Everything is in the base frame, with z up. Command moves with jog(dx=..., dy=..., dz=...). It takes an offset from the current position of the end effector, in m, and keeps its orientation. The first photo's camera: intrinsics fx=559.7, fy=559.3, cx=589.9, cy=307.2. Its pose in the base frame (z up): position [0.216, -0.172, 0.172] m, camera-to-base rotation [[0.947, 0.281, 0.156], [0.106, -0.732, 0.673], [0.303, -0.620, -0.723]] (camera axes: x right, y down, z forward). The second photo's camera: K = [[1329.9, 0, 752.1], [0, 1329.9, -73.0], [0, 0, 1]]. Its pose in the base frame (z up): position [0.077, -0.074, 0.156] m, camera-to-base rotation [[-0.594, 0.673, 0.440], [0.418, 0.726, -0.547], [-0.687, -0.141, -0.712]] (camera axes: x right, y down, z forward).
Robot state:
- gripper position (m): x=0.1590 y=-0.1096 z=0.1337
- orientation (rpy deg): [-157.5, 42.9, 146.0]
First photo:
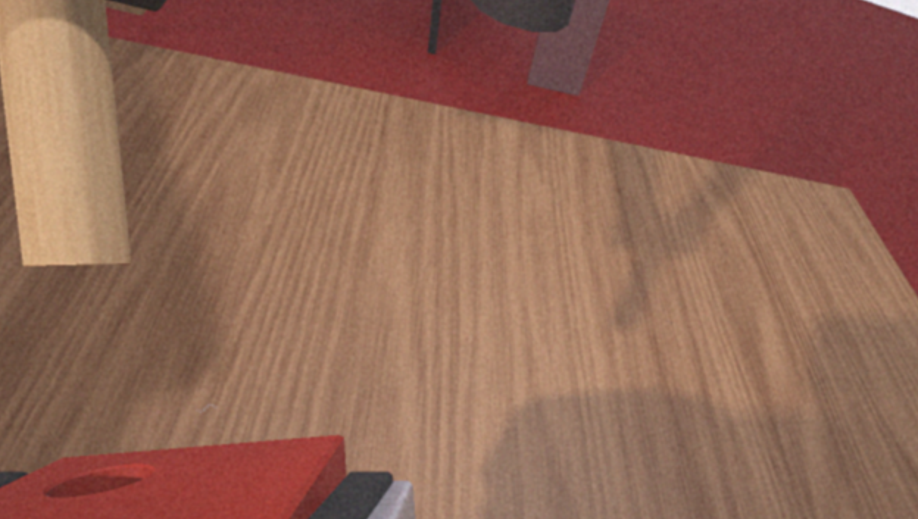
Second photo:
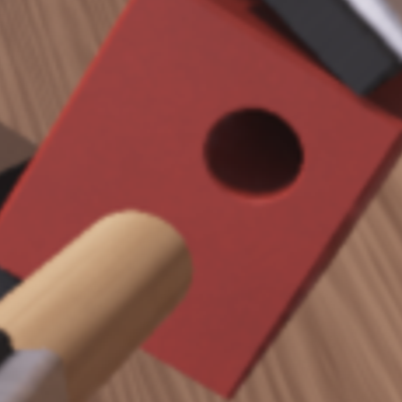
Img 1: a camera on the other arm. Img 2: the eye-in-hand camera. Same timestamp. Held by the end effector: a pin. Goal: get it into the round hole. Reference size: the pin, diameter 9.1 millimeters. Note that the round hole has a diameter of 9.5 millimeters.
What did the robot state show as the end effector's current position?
x=0.1590 y=-0.1096 z=0.1337
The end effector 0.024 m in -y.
jog(dx=0.0000, dy=-0.0240, dz=0.0000)
